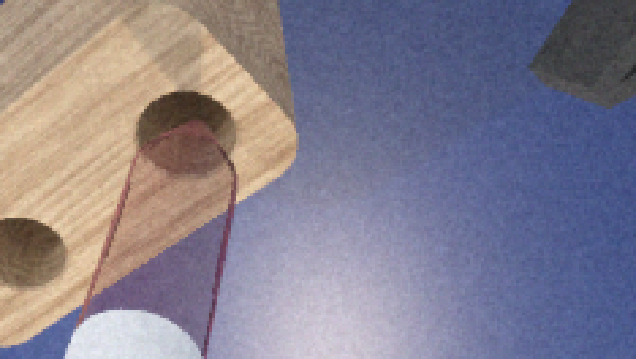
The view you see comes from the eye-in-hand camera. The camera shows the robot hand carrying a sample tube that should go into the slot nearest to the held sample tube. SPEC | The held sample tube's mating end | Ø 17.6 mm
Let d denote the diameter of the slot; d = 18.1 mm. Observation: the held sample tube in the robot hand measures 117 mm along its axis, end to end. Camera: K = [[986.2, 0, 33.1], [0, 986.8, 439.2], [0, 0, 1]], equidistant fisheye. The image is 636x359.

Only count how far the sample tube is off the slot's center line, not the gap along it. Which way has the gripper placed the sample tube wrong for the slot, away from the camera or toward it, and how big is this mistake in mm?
Toward the camera, 4.2 mm.
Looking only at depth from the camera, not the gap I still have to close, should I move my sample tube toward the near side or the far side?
Toward the far side.
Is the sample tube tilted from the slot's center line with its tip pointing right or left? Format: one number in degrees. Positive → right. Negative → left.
7
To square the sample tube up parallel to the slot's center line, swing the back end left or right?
right
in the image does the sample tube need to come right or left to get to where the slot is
left
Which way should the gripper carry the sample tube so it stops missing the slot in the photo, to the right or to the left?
It should carry it to the left.
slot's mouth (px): (186, 136)
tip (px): (196, 130)
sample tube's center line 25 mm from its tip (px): (175, 212)
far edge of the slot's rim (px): (185, 177)
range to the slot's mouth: 17.9 cm
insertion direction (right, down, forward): [0.14, -0.76, 0.64]
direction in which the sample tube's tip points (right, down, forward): [0.26, -0.74, 0.62]
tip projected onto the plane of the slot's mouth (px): (197, 117)
